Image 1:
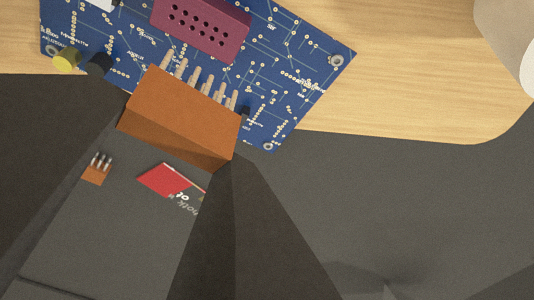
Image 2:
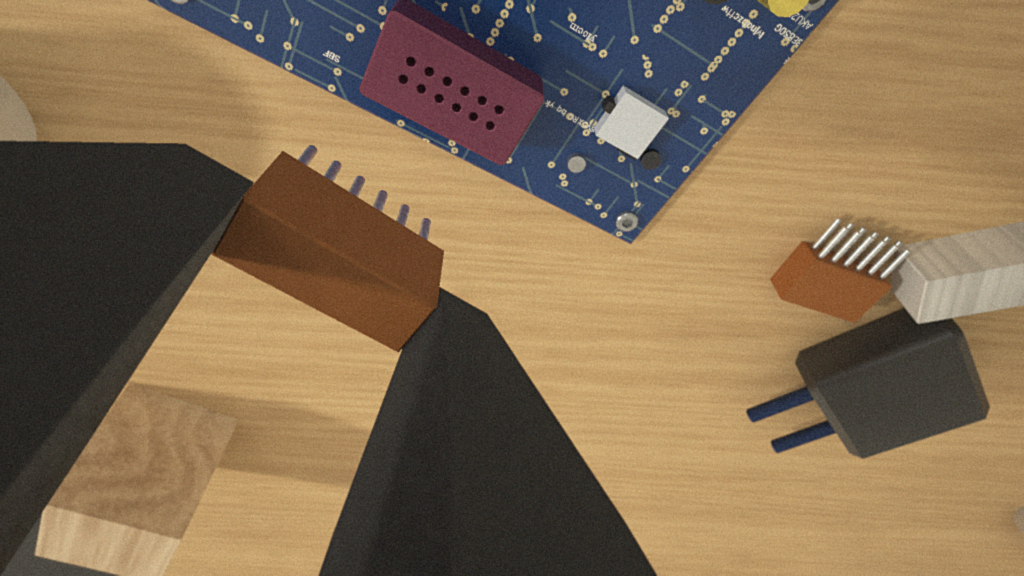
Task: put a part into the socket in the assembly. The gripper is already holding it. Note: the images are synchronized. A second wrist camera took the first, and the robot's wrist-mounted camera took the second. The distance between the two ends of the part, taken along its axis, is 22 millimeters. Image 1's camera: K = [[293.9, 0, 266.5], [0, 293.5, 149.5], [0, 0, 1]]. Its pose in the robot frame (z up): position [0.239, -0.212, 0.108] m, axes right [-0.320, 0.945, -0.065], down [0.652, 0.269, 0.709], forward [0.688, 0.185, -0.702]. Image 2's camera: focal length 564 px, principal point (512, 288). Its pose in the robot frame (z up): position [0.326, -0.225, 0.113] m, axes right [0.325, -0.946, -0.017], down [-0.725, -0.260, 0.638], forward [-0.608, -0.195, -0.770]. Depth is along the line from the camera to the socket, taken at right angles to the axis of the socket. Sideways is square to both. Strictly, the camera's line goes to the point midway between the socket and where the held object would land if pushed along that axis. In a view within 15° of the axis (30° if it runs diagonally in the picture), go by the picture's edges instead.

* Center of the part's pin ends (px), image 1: (201, 77)
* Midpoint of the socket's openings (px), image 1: (198, 26)
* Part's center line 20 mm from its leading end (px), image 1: (176, 138)
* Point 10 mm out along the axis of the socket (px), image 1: (191, 39)
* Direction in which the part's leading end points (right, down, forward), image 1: [0.12, -0.78, 0.62]
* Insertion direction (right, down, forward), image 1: [0.06, -0.71, 0.70]
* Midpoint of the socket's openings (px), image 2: (451, 95)
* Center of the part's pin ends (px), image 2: (365, 197)
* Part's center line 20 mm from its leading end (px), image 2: (331, 275)
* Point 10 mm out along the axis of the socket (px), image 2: (445, 117)
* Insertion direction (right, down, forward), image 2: [0.02, -0.64, 0.77]
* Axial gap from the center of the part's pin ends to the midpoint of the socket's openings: 0.0333 m
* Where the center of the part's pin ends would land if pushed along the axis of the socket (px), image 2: (404, 103)
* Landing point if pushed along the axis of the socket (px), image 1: (224, 22)

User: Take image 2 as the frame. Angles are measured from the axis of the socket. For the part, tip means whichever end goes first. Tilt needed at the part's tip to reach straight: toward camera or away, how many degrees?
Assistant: Toward, 6.8°

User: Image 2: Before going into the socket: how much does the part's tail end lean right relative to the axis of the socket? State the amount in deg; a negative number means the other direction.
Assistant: 0.3

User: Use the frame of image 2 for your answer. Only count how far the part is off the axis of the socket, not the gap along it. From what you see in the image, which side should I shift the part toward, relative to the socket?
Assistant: The right

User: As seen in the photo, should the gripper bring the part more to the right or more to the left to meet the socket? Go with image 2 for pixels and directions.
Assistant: It should bring it more to the right.

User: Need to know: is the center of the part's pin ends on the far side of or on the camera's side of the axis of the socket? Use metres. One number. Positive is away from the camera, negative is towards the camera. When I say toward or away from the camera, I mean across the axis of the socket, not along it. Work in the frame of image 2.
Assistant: 0.0049

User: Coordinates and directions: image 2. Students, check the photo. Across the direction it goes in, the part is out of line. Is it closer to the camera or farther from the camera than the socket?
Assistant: Farther

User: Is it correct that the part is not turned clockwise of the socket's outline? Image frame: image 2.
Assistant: No
